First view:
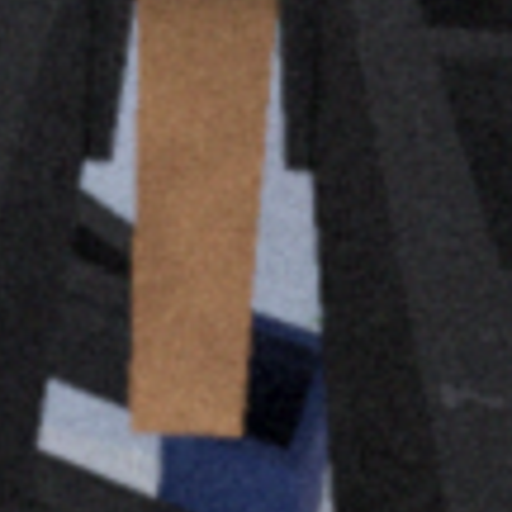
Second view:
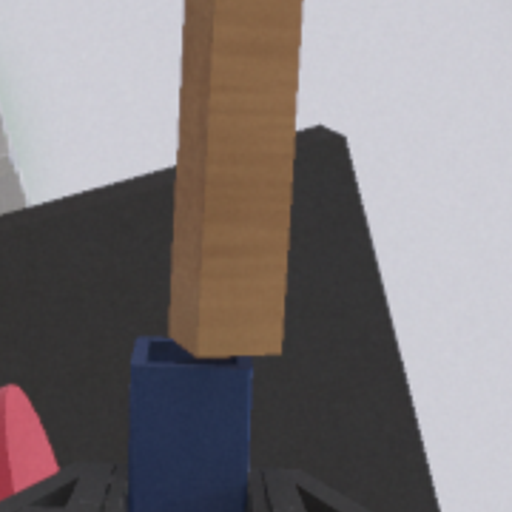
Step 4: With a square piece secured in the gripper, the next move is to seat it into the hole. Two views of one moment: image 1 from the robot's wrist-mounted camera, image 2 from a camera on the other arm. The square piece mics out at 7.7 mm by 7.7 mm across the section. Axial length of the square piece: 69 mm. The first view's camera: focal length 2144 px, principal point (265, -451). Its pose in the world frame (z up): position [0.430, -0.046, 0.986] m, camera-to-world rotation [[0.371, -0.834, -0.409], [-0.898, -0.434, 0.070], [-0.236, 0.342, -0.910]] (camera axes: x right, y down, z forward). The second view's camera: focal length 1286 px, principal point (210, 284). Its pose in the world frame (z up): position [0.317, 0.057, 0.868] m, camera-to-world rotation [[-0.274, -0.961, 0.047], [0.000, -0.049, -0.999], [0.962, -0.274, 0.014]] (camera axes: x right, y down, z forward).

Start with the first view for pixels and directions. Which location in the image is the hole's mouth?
(253, 381)
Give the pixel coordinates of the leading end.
(186, 382)
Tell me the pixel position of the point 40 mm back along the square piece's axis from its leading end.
(204, 33)
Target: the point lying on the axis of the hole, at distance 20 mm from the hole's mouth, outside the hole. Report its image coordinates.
(269, 222)
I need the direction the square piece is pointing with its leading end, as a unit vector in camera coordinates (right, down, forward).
[-0.05, 0.76, 0.64]
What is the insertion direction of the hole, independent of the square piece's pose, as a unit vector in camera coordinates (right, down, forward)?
[-0.05, 0.77, 0.63]
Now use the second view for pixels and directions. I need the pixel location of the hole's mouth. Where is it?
(192, 352)
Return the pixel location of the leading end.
(223, 344)
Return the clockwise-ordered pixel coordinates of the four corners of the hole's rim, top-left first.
(149, 340), (235, 343), (238, 365), (145, 362)
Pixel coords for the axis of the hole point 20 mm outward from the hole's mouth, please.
(200, 131)
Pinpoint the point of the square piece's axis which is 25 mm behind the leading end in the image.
(239, 54)
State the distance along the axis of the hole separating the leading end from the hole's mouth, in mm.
1.8 mm
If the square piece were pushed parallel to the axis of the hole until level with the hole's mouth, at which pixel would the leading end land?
(223, 365)
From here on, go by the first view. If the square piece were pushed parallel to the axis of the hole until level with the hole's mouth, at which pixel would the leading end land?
(185, 395)
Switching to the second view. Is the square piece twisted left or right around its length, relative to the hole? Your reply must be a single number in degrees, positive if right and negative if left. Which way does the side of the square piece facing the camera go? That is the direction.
20
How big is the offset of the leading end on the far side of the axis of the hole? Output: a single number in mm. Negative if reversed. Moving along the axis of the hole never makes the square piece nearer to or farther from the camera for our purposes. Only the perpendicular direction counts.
-4.1
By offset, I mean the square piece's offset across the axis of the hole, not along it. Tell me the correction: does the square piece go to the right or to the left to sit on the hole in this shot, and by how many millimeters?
To the left, 2.8 millimeters
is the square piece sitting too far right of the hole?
yes
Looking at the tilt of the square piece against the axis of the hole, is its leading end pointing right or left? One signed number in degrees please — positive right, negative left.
-1
